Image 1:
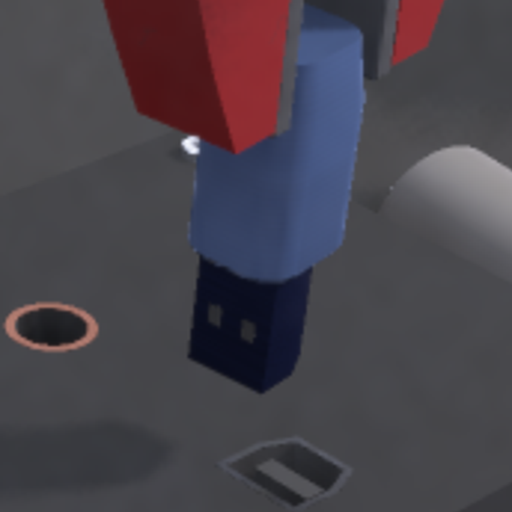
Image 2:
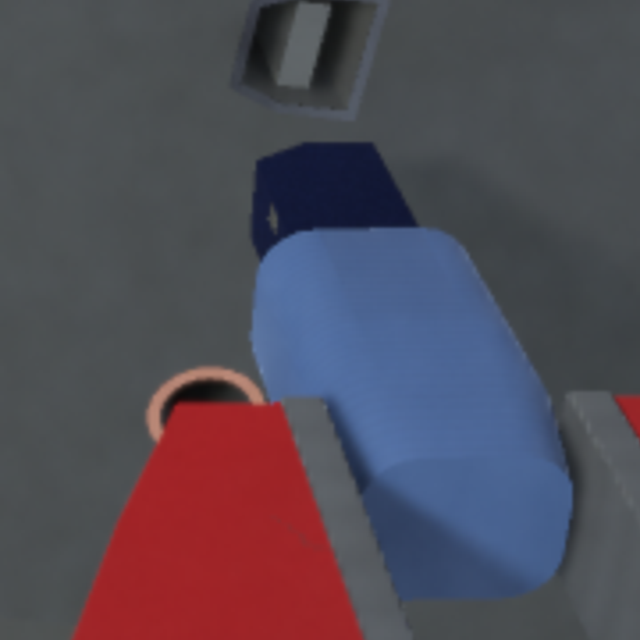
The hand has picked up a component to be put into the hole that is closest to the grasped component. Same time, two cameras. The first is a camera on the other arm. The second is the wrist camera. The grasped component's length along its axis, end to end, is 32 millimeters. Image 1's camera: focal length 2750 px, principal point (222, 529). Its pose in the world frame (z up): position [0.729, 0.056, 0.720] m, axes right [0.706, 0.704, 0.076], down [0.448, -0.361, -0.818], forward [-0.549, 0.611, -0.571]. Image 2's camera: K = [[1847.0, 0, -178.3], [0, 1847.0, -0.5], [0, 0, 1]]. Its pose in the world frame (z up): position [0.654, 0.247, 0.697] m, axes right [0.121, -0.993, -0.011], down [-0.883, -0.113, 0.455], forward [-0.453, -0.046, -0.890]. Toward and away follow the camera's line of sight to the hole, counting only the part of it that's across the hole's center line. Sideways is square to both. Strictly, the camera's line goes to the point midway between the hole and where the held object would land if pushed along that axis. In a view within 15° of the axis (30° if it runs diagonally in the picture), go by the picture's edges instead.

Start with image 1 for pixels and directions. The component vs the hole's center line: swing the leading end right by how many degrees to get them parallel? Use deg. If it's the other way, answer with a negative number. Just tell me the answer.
+1.8
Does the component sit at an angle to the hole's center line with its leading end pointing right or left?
Left
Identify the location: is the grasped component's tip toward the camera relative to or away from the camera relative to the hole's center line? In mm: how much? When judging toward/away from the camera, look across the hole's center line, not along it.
Away, 4.2 mm
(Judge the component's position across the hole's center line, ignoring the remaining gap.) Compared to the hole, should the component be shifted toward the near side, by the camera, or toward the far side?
Toward the near side, 4.2 mm.
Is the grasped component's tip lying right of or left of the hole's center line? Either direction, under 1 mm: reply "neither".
Left
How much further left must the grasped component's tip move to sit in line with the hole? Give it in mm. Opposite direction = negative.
-4.5
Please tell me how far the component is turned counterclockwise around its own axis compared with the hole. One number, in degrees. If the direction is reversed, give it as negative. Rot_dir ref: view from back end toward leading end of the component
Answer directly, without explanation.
+8.4
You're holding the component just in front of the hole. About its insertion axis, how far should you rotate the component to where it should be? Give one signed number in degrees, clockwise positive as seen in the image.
+8.4°
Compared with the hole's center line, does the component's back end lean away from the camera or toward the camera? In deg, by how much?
Toward, 1.7 degrees
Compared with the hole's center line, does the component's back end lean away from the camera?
No
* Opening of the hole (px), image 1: (290, 471)
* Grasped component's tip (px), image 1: (249, 362)
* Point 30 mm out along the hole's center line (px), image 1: (323, 166)
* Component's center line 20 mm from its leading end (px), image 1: (276, 161)
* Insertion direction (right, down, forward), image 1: [-0.08, 0.82, 0.57]
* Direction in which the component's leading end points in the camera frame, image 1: [-0.11, 0.80, 0.59]
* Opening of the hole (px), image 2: (306, 51)
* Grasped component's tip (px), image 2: (308, 195)
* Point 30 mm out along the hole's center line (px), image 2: (433, 325)
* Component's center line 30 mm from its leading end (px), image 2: (450, 504)
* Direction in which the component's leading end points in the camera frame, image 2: [0.00, -0.42, 0.91]
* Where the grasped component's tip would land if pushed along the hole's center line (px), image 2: (282, 129)
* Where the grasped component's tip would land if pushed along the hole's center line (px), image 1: (241, 440)
